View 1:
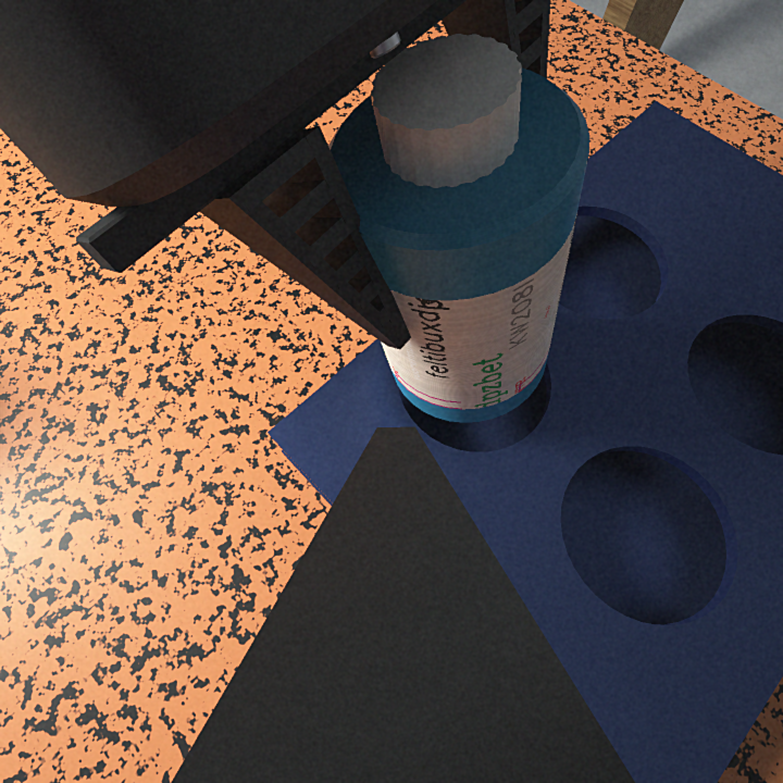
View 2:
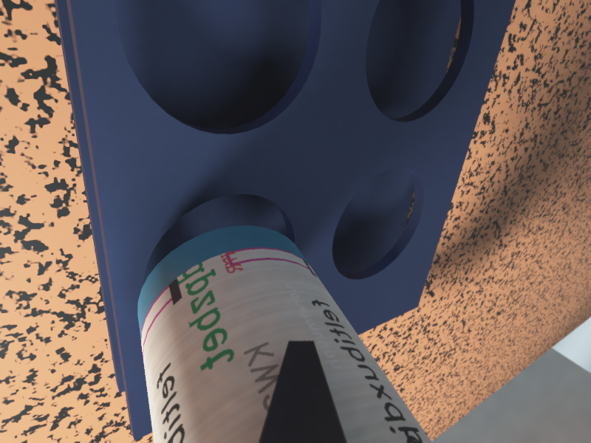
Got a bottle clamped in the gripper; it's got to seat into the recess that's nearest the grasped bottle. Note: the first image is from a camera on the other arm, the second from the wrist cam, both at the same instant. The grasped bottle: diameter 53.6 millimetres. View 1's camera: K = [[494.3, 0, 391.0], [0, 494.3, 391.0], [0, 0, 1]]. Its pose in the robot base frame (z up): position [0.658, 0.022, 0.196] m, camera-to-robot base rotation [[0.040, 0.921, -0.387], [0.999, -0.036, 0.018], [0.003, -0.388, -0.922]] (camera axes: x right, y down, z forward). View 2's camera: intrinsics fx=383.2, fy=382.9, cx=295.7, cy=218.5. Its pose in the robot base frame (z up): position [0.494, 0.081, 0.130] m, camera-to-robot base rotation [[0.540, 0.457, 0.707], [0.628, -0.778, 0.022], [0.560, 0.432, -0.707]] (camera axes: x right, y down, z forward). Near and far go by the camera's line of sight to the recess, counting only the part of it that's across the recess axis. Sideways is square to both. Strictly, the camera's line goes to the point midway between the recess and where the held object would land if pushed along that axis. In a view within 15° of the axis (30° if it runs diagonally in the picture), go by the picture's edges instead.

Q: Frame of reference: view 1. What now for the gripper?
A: Swing the bottle's tail end 11° to the right, pivoting on its leading end. Move the bottle 5.1 mm to the right and 2.3 mm toward the viewer. Then slide it straight in.
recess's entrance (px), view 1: [474, 377]
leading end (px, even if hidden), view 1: [466, 354]
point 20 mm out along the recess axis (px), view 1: [483, 352]
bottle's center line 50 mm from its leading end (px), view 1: [458, 257]
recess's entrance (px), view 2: [227, 268]
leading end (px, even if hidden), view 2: [226, 292]
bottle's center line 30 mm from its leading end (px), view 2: [257, 369]
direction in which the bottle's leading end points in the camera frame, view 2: [-0.40, -0.53, 0.75]
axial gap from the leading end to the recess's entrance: 11.4 mm
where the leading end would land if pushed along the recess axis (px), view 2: [212, 273]
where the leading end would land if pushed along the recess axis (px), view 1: [462, 368]

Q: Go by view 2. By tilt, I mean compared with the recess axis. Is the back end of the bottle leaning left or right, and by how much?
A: Left, 11°
